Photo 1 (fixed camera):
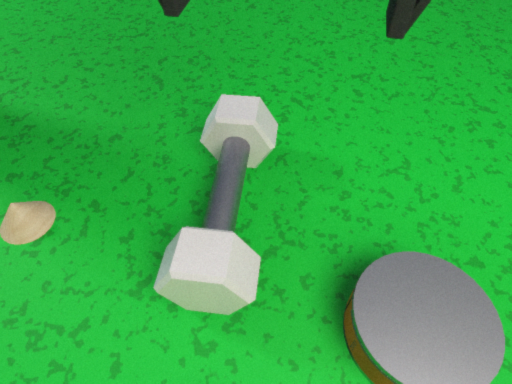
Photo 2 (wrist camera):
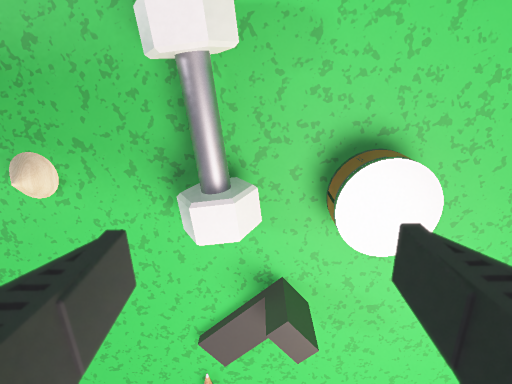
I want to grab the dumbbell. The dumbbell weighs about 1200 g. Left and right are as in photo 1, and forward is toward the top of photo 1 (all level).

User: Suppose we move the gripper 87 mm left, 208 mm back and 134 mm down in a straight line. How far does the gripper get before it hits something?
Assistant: All the way
